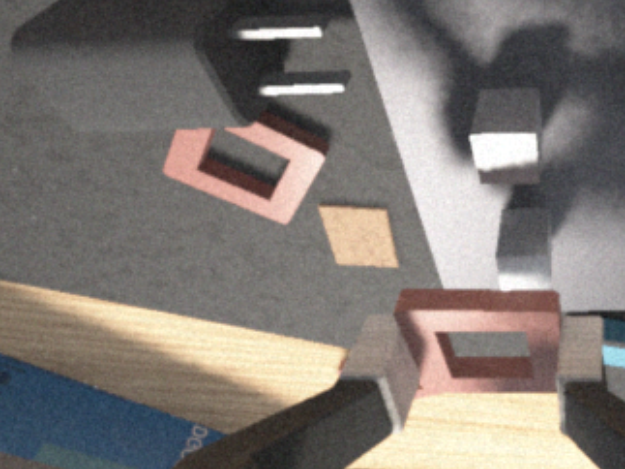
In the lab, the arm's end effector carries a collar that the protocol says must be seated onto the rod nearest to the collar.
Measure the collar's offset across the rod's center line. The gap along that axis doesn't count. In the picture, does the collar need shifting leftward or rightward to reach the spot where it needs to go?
It needs shifting rightward.
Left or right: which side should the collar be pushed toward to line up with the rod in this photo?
right
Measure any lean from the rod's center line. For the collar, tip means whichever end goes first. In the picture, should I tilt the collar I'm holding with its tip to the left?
Yes
